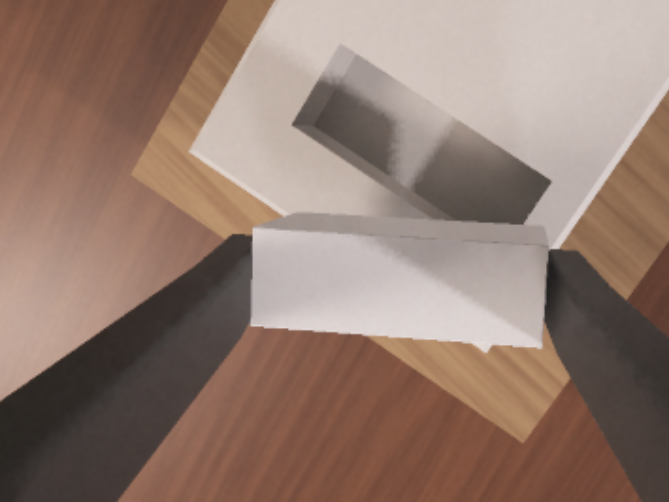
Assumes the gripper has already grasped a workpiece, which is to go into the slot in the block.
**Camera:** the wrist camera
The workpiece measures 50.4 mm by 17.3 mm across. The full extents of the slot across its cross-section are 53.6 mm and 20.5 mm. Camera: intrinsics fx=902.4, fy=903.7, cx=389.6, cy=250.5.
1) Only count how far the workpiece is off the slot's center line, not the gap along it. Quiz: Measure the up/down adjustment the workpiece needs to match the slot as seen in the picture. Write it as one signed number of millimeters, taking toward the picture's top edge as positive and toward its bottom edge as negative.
+22 mm
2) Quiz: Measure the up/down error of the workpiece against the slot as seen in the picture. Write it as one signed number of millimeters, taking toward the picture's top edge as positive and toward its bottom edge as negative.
-22 mm
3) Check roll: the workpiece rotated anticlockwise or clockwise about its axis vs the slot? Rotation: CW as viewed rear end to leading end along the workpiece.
anticlockwise
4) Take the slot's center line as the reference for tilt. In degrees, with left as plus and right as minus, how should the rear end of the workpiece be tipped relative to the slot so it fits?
+3°
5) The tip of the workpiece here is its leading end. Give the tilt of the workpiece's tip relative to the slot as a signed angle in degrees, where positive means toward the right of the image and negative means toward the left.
-3°
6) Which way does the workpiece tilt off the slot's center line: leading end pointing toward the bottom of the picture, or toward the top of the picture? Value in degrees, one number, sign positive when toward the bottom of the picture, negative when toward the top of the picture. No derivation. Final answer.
0
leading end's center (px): (416, 261)
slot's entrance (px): (418, 152)
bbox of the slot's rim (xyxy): [291, 42, 552, 262]
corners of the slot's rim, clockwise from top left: (340, 42), (552, 181), (497, 262), (291, 125)
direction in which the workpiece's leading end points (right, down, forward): [0.14, -0.13, 0.98]
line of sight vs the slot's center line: 9 degrees
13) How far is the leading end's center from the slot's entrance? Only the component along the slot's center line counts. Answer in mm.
Unclear from nearly end-on: about 0 to 16 mm. A look from the side would settle it.
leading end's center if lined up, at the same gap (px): (410, 153)
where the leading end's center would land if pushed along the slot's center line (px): (424, 254)
